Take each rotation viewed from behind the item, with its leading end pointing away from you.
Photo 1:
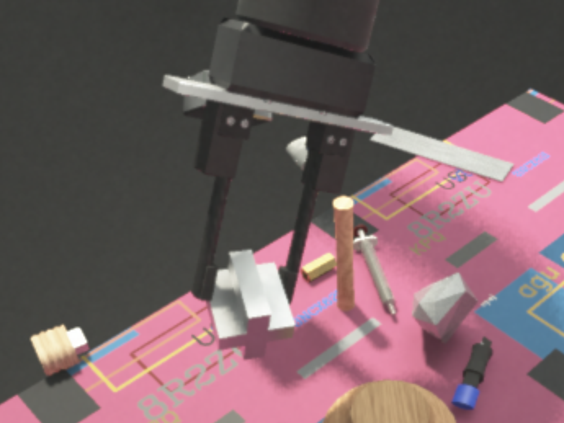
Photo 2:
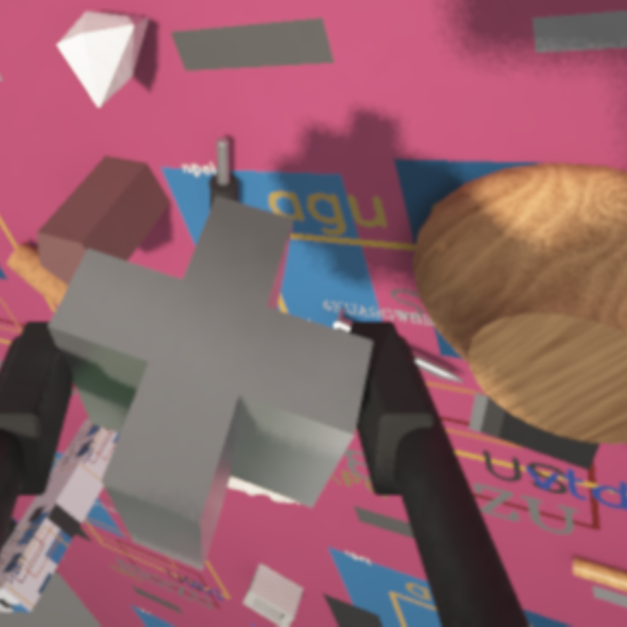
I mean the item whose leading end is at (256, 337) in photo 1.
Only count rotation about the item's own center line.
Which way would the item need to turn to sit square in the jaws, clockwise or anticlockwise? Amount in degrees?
Anticlockwise, 19°
